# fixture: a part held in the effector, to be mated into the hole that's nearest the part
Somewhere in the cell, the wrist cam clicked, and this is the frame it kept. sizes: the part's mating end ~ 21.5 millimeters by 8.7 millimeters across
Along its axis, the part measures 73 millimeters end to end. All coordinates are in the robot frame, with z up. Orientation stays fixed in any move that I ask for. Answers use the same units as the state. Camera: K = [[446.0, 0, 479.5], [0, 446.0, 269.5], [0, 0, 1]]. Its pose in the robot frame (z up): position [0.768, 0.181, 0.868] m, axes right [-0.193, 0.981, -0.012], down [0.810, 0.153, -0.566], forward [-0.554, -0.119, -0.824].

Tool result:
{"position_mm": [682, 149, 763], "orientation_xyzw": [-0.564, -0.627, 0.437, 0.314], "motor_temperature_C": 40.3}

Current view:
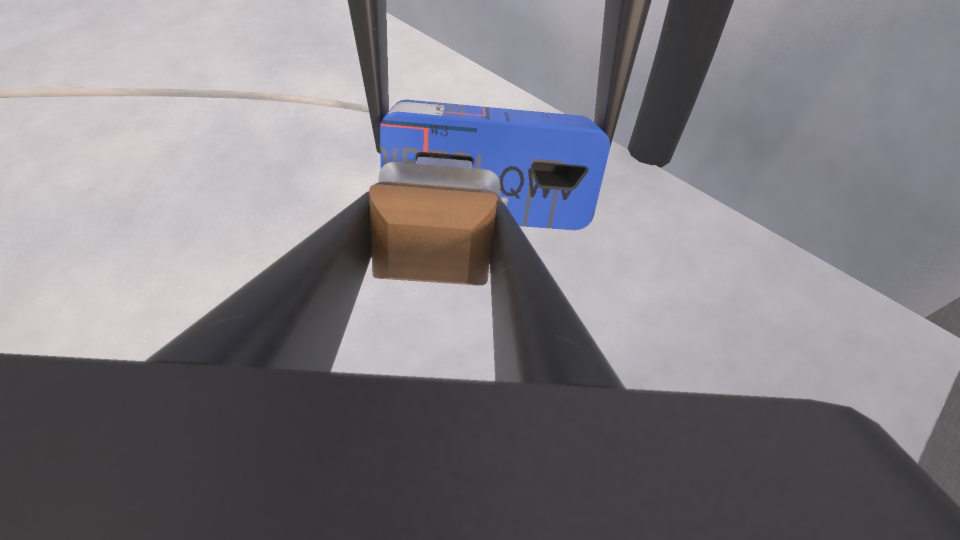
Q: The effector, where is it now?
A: [682, 149, 763]
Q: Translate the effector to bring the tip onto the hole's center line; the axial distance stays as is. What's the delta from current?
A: [0, 0, 0]
